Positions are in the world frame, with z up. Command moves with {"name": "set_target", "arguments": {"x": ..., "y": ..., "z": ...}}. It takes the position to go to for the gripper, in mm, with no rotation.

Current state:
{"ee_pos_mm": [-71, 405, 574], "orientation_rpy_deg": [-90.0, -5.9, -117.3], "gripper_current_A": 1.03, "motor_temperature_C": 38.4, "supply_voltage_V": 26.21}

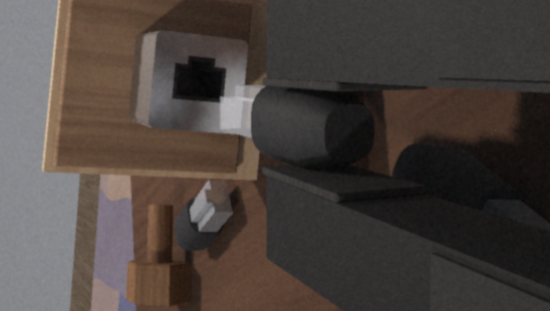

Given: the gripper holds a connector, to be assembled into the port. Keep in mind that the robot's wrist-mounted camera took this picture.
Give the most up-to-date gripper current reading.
1.03 A
